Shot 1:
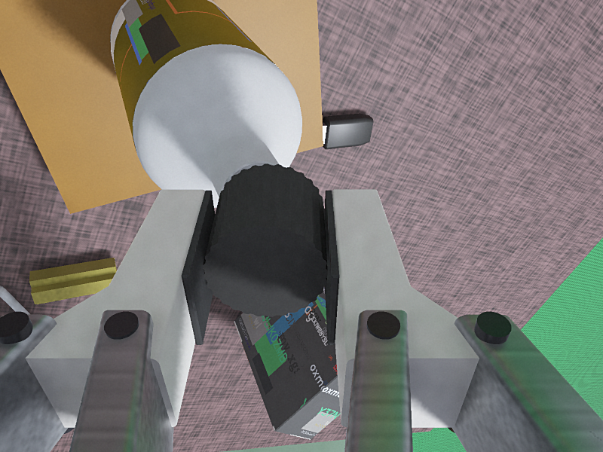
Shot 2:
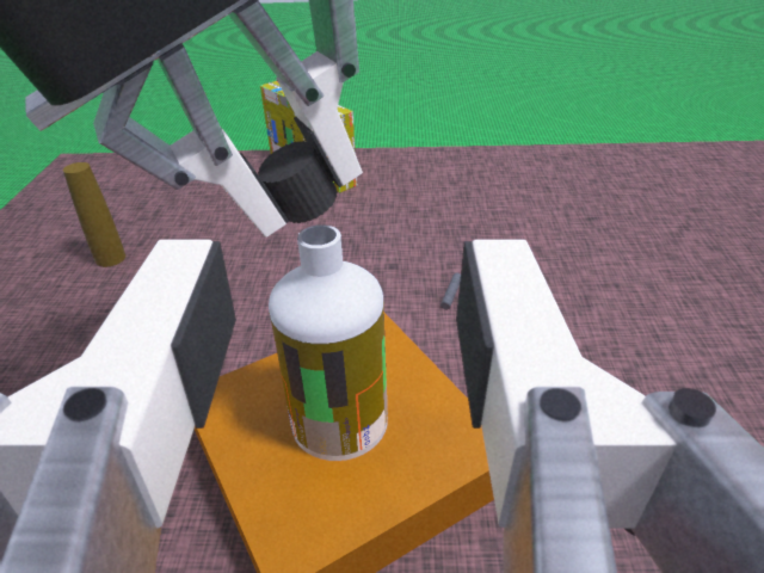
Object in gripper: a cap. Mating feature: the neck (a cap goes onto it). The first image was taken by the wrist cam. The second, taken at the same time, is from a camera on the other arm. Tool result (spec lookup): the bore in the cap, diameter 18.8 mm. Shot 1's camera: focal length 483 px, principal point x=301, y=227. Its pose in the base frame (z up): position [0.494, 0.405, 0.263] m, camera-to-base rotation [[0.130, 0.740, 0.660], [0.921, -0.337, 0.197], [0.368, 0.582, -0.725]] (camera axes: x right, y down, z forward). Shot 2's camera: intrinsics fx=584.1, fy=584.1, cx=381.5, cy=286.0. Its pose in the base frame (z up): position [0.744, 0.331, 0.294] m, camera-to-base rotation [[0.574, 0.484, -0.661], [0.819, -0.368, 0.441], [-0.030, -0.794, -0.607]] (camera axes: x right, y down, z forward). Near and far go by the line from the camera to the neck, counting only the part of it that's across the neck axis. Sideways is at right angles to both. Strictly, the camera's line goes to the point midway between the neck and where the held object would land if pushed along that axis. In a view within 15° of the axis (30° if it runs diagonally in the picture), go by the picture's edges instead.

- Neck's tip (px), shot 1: x=256, y=193
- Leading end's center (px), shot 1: x=271, y=209
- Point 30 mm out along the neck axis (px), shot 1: x=301, y=272
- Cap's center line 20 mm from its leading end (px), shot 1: x=266, y=272
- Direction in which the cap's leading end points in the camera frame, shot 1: [0.00, -0.62, 0.79]
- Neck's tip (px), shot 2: x=318, y=235
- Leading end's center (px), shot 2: x=310, y=202
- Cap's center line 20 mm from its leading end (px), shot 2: x=286, y=162
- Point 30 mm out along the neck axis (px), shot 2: x=311, y=167
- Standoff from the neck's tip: 13 mm
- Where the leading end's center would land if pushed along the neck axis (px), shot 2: x=314, y=231
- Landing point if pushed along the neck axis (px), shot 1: x=253, y=178
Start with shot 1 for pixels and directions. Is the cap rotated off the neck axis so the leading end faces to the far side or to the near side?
Far side
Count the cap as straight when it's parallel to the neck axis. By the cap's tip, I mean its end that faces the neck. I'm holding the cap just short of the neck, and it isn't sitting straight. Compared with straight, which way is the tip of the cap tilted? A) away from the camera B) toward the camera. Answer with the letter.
A
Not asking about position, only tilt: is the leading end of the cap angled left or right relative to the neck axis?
Right
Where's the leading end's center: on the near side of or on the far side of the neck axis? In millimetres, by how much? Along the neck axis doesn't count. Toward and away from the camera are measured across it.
Near side, 4 mm
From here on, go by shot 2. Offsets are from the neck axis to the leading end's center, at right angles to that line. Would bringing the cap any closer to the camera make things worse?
No
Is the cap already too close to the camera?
No
